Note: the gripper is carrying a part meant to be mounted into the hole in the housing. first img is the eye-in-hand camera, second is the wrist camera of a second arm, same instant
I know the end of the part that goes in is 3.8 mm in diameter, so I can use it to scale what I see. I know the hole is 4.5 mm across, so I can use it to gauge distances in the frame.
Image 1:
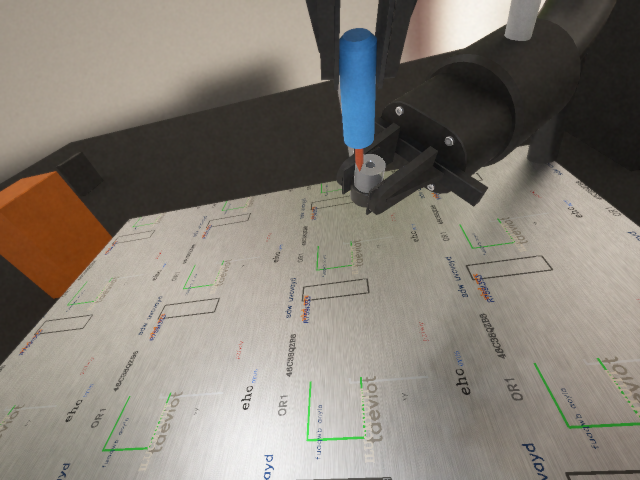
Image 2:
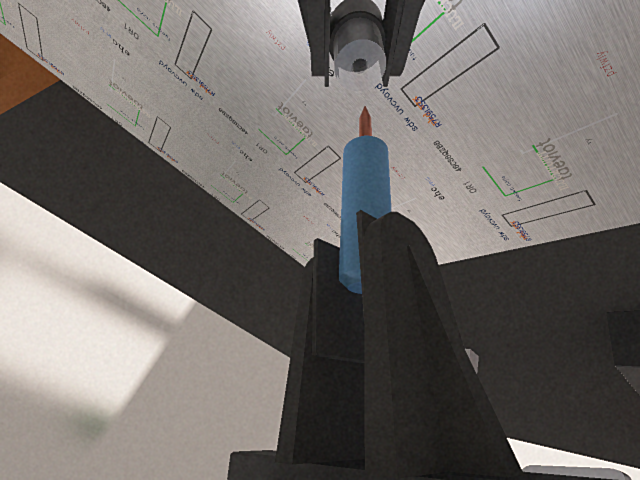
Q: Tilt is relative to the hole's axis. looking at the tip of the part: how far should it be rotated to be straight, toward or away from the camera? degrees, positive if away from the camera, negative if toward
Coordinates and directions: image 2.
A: +3°
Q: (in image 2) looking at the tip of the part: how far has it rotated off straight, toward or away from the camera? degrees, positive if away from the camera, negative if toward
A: -3°
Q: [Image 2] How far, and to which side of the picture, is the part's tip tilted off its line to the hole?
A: 4° to the right
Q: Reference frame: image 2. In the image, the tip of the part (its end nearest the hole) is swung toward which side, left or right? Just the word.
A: right
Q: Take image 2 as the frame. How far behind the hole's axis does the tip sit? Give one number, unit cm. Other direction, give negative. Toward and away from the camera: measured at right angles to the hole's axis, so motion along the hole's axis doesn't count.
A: 1.05
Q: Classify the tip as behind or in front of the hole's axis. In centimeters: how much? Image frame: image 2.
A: Behind, 1.05 cm
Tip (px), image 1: (359, 170)
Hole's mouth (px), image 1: (370, 164)
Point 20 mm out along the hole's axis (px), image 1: (375, 131)
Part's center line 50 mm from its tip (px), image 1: (357, 65)
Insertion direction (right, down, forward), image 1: [0.03, 0.54, 0.84]
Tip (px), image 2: (365, 106)
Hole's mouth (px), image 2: (360, 67)
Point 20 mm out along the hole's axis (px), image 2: (365, 109)
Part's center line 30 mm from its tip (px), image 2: (365, 182)
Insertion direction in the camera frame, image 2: [0.00, -0.85, 0.53]
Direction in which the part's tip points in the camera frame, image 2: [0.06, -0.88, 0.47]
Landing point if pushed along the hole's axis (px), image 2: (364, 98)
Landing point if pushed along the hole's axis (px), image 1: (359, 176)
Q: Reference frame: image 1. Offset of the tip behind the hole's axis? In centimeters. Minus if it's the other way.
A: -0.93
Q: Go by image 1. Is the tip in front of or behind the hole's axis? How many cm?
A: In front, 0.93 cm
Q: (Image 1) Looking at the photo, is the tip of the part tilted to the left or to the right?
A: To the right.
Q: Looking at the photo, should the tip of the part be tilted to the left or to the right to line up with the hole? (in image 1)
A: To the left.
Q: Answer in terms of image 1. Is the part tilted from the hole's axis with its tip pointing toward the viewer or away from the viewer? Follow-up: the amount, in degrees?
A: Away, 1°
